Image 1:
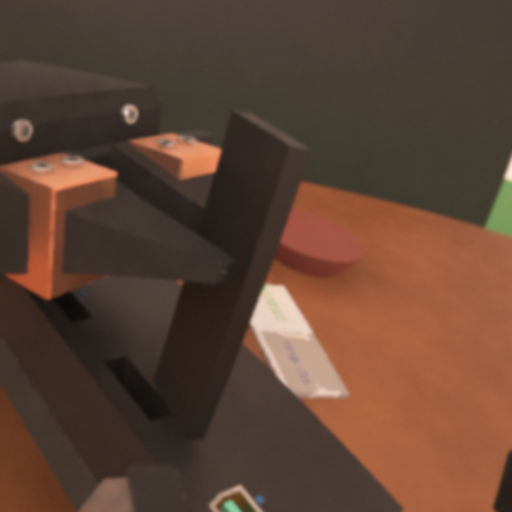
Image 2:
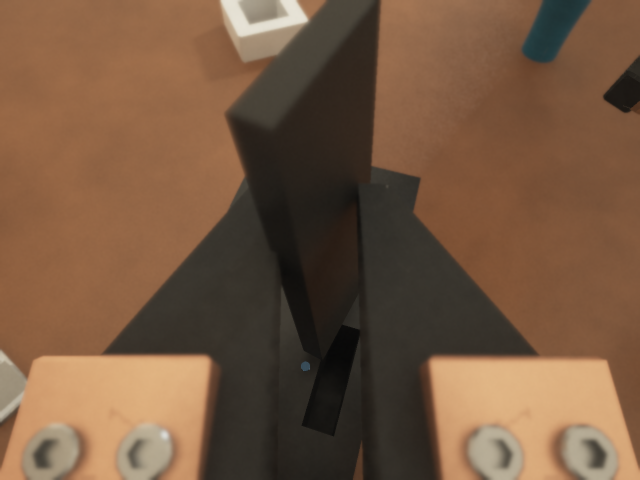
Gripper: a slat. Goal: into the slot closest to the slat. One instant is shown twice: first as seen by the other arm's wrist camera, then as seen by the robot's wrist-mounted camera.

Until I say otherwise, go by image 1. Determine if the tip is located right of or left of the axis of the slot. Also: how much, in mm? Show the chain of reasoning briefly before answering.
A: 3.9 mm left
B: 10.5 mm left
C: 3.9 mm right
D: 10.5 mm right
Tip at [177, 409], slot at [137, 386]
Gap along the axis ≈ 2.4 mm
Pushed straight in, it lands at [175, 416]
Its miss has a component of 43.4 px right
Scale that way ≈ 4.15 px/mm
Offset = 43.4 / 4.15 = 10.5 mm
Final answer: D
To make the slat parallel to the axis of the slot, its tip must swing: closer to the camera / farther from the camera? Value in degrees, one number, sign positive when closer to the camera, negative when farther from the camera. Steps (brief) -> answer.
Tip at [177, 409]
50 mm back along its center line: [243, 212]
If it were straight, that would be at [227, 213]
The difference has a component of 6.0 px farther from the camera
At about 2.0 px/mm, that's 6.0 / 2.0 = 3.0 mm
Its back end leans asin(3.0 / 50) = 3° that way, so its tip points closer to the camera
Final answer: -3
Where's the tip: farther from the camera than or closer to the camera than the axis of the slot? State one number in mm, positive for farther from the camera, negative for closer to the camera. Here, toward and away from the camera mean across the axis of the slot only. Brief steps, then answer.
Image 1: tip at [177, 409], slot at [137, 386]
Image 2: tip at [335, 315], slot at [333, 375]
Let g be the gap along the axis, d the offset away from image 1's camera, and s the offset to the right in image 1
s ≈ 10.5 mm
In image 1 it looks -3.2 mm out along the axis: 0.76 g + 0.64 d - 0.03 s = -3.2
In image 2 it looks 12.8 mm out along the axis: 0.22 g - 0.69 d + 0.69 s = 12.8
Solving: g = 2.4 mm, d = -7.3 mm
Final answer: -7.3
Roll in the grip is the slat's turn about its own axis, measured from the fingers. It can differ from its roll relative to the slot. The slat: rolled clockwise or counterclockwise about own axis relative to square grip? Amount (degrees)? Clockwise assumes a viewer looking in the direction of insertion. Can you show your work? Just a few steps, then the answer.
Across its tip, its midline runs from [168, 409] to [186, 408]
Square in the fingers, that would run from [171, 412] to [183, 405]
So it's rolled about 29° clockwise
Final answer: Clockwise, 29°
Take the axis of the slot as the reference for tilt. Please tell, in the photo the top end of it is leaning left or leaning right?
right
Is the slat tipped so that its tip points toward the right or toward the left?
Its tip points toward the left.
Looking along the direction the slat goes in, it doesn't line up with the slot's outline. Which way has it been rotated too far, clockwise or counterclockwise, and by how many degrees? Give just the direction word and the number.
clockwise 12
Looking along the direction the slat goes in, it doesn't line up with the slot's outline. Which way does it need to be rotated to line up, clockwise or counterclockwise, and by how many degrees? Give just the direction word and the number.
counterclockwise 12
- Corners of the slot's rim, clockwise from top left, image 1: [103, 361], [126, 356], [174, 413], [150, 421]
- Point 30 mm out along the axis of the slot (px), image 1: [158, 282]
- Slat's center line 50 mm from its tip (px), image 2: [321, 170]
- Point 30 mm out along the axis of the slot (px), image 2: [341, 332]
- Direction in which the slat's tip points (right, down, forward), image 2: [0.07, 0.52, 0.85]
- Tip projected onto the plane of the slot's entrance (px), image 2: [335, 318]
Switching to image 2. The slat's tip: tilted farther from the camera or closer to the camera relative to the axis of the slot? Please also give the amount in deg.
0°
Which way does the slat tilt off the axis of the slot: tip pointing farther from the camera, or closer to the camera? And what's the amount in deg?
0°
